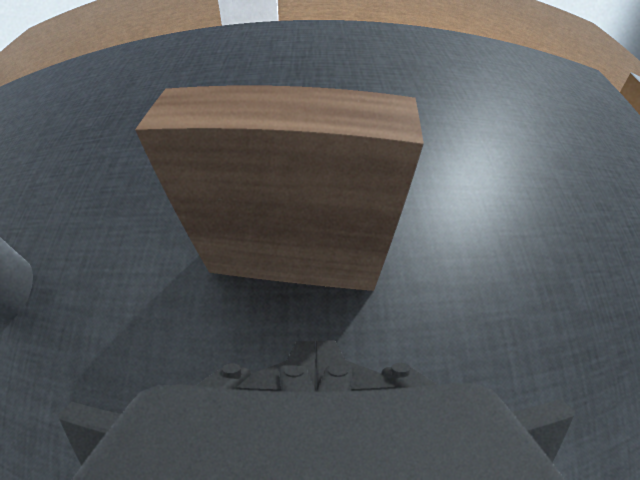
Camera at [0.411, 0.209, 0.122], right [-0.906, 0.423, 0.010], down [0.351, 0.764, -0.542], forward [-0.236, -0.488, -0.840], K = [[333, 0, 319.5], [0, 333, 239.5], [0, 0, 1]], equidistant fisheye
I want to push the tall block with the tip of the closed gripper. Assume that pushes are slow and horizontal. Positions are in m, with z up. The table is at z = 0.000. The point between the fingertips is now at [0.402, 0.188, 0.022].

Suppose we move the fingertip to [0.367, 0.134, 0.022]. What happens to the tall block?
It slides, and turns counterclockwise by about 40° (seen from above).

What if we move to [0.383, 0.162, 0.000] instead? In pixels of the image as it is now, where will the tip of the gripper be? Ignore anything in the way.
[331, 290]

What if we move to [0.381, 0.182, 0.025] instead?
[368, 308]

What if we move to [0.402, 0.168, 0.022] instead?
[290, 300]

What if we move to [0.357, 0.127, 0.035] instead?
[355, 150]
